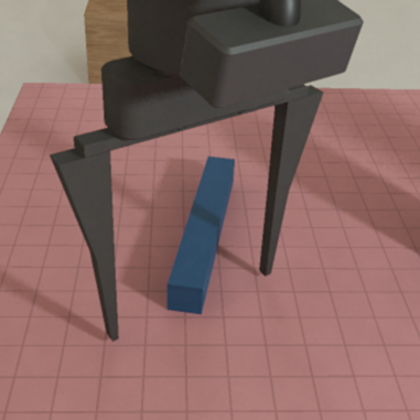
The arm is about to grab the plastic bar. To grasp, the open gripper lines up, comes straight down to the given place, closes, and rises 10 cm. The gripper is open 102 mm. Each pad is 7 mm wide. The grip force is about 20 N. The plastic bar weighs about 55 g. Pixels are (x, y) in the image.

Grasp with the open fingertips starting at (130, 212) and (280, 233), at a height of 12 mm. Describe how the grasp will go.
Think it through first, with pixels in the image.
Way in: clear.
The fingers overlap it by 8 mm from their tips.
Width at the pads: 20 mm
Once gripped, the pads press on it head-on.
Weight: about 55 g
Center of mass: (205, 225), 1 mm horizontally from the middle of where it's gripped
The pads can hold that.
Answer: It's held firmly, and lifts cleanly.
